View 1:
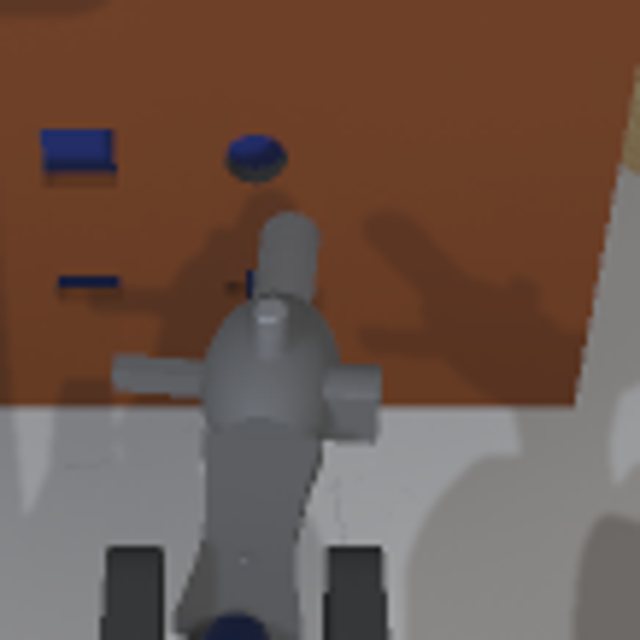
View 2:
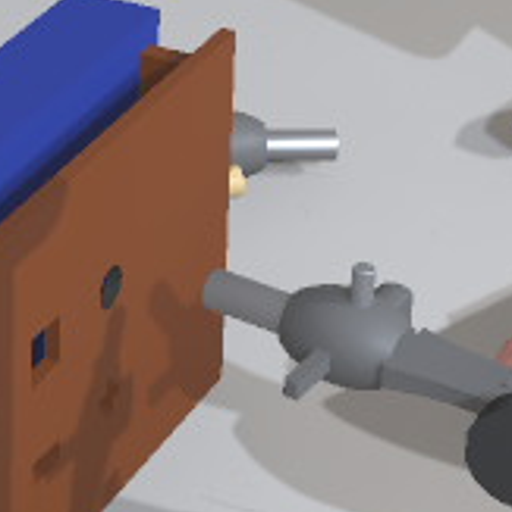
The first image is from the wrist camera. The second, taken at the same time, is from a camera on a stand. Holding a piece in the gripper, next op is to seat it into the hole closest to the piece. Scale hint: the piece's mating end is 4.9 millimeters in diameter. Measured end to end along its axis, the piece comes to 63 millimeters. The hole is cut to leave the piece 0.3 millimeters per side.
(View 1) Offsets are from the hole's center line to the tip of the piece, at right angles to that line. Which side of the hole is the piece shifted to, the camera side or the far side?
The camera side, 1.9 mm.
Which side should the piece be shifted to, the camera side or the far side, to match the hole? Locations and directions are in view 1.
The far side, 1.9 mm.
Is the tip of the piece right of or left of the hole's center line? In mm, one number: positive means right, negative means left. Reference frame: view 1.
3.0
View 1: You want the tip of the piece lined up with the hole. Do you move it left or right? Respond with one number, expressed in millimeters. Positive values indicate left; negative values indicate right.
3.0
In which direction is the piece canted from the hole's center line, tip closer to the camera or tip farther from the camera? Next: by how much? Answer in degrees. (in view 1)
0°
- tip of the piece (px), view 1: [291, 233]
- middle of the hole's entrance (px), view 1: [255, 159]
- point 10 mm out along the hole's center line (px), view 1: [256, 236]
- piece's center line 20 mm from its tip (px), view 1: [268, 406]
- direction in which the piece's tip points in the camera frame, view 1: [0.11, -0.81, 0.58]
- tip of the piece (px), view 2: [212, 287]
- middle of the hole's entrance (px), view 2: [110, 287]
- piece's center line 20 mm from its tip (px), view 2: [367, 344]
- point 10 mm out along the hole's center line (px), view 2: [187, 309]
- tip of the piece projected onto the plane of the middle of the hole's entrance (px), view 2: [122, 261]
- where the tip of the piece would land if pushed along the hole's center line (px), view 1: [289, 142]
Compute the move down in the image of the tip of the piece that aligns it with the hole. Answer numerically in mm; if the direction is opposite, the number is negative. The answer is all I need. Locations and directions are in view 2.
3.3
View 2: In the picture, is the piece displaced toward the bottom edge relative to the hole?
No
